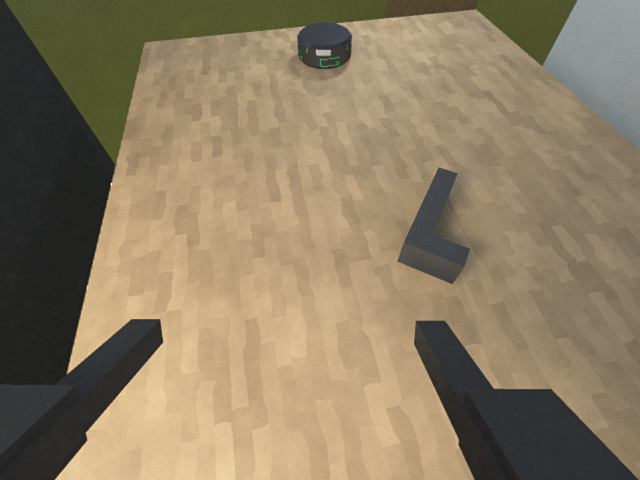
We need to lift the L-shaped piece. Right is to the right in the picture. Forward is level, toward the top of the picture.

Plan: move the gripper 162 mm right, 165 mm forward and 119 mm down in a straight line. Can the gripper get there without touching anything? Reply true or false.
false
